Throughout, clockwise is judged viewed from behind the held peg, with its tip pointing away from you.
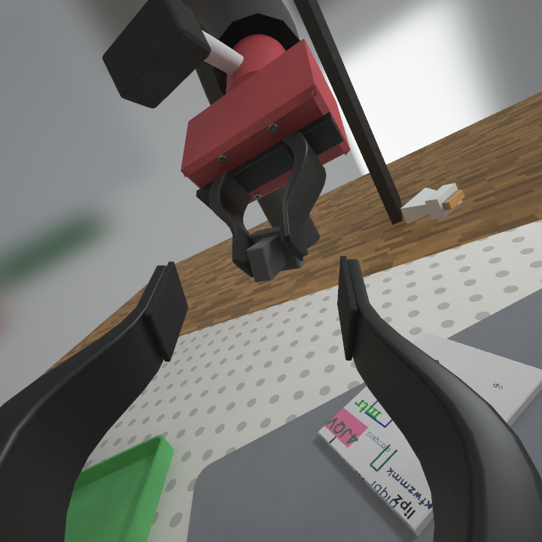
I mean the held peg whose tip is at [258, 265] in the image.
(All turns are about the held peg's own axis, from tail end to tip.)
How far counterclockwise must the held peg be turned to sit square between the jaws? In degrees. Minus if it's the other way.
-12.6
